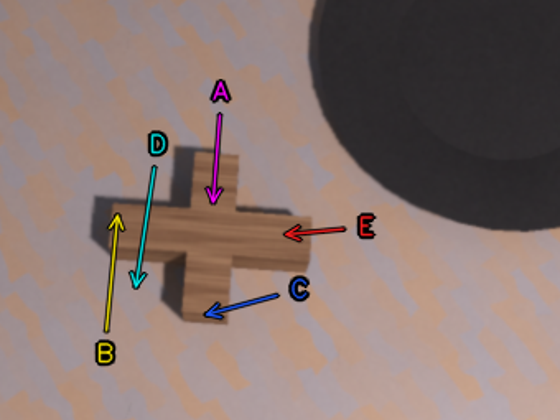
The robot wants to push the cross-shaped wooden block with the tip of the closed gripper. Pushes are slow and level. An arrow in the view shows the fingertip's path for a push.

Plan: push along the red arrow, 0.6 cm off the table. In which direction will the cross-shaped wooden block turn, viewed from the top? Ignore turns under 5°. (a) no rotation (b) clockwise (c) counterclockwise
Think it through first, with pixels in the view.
The push goes from (343, 229) to (286, 234).
In the view, it goes mostly left.
The center of mass is at (211, 238).
The push's line passes through the center of mass.
Pushing left, through the center of mass, slides it with almost no turn.
Answer: a
